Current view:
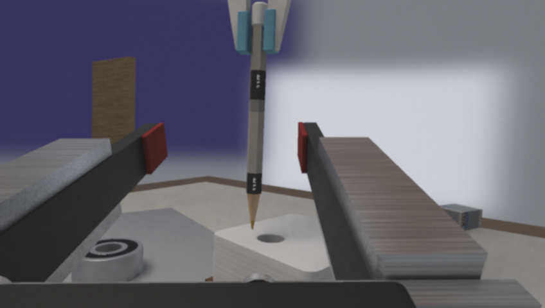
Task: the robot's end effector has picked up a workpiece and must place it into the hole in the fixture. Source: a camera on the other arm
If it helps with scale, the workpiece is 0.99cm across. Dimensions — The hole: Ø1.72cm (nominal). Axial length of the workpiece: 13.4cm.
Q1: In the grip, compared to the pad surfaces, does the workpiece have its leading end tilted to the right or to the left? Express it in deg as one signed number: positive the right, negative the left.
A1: 0

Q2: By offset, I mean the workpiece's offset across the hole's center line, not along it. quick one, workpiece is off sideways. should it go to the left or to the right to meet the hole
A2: to the right

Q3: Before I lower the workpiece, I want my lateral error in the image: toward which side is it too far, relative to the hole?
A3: The left.

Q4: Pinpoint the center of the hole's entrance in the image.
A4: x=270, y=238

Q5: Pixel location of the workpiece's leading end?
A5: x=252, y=229

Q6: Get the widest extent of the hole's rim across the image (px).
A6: 28 px

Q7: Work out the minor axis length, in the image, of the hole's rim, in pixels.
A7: 9 px

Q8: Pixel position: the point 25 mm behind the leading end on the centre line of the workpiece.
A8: x=253, y=188

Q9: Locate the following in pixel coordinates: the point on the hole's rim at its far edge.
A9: x=270, y=233

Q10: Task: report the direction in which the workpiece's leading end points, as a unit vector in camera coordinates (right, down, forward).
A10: [-0.04, 1.00, 0.07]

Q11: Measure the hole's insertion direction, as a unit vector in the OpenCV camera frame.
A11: [-0.04, 1.00, 0.07]

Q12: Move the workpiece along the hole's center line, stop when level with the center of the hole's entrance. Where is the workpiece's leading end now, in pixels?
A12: x=251, y=238
